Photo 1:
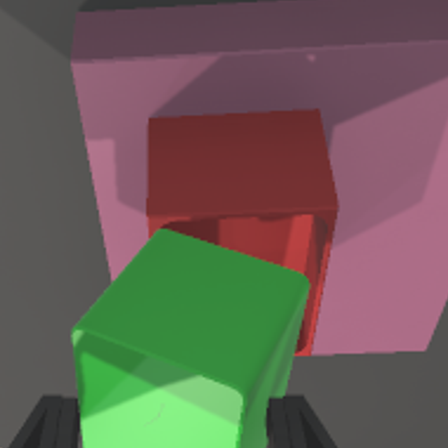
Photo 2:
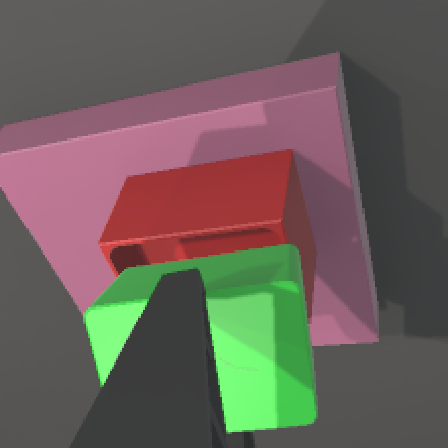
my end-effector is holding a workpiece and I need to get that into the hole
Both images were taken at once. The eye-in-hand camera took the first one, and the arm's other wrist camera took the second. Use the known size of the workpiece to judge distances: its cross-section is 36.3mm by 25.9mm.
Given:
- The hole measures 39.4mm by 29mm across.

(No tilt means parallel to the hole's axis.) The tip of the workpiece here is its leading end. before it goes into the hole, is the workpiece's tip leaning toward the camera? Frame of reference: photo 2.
no
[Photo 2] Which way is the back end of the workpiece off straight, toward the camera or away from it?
Toward the camera, by 28.0°.
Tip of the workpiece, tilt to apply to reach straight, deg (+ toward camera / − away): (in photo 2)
28.0°
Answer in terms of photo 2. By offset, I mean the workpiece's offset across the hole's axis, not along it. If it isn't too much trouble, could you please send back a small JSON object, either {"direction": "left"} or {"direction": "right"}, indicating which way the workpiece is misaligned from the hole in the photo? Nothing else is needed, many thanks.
{"direction": "right"}
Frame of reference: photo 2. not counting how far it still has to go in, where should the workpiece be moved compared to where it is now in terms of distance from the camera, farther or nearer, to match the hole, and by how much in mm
farther, 6.4 mm
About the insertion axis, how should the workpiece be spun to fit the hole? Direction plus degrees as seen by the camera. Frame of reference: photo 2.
CCW 3.1°
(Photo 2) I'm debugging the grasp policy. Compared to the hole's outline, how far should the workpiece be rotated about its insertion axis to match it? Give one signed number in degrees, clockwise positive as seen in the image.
-3.1°
